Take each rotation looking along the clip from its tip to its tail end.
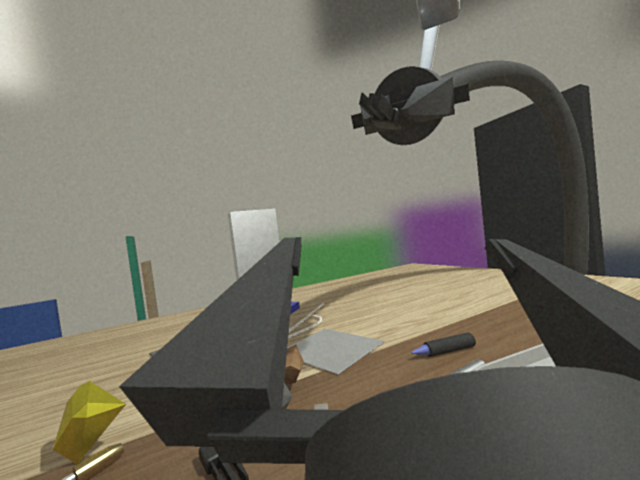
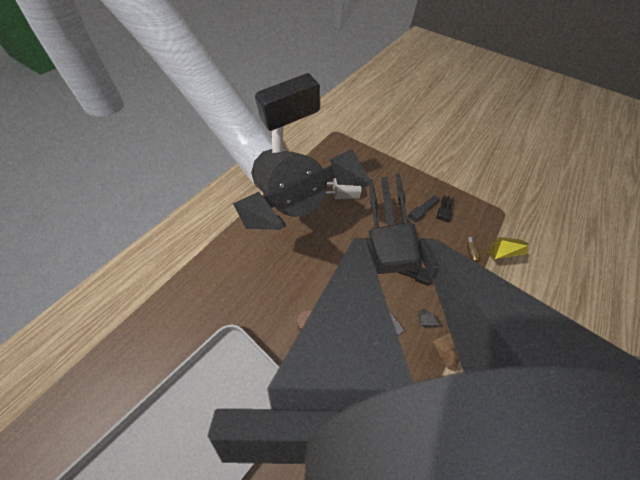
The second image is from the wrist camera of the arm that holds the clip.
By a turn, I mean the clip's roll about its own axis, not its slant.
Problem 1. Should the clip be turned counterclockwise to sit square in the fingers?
yes
